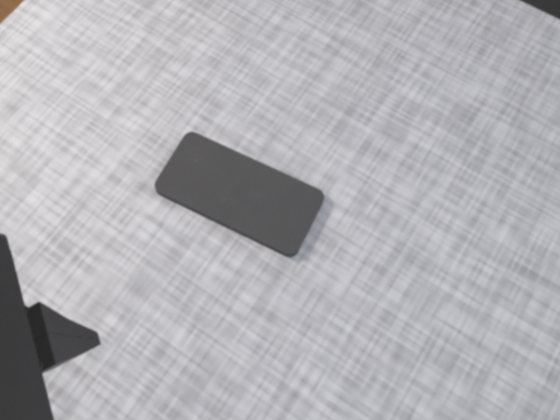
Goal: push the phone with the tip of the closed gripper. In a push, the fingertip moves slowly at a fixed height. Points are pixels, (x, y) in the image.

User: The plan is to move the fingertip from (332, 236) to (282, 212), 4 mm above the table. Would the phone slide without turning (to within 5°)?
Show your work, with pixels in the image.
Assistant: In the image, it goes mostly left.
The center of mass is at (239, 192).
The push's line passes through the center of mass.
Pushing left, through the center of mass, slides it with almost no turn.
Answer: Yes.
